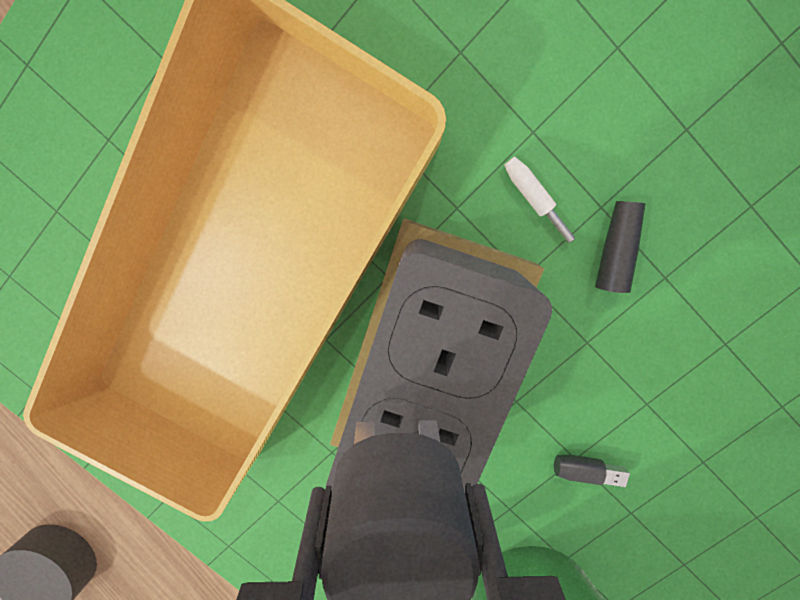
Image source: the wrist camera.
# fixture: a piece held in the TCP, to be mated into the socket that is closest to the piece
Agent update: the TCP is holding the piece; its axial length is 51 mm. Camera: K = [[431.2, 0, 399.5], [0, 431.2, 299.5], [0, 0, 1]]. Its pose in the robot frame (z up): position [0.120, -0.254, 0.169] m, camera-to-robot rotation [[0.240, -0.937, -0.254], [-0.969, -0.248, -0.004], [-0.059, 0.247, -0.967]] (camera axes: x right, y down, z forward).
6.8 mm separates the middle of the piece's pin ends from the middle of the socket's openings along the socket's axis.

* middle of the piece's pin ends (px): [396, 446]
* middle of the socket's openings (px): [411, 449]
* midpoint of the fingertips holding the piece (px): [398, 499]
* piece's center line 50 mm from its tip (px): [400, 581]
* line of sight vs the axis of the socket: 33°
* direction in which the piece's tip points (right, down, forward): [-0.03, -0.38, 0.93]
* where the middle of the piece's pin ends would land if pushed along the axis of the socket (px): [397, 435]

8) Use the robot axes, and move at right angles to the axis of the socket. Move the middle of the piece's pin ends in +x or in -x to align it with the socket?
-x

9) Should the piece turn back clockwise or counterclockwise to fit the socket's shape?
clockwise

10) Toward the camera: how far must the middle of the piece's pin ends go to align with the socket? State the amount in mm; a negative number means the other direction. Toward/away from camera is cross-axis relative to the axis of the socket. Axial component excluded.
-5.1

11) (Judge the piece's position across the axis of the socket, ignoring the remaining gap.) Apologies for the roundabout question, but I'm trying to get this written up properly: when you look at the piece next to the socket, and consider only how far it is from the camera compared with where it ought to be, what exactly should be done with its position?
Move it farther from the camera

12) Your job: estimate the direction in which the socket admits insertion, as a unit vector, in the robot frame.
[0.00, 0.00, -1.00]

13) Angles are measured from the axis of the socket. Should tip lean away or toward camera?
away

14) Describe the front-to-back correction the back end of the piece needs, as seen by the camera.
Leaning toward the camera

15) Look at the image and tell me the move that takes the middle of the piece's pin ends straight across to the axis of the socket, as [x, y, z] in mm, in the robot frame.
[-4.1, -6.3, 0.0]

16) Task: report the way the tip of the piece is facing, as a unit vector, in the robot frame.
[0.11, 0.12, -0.99]
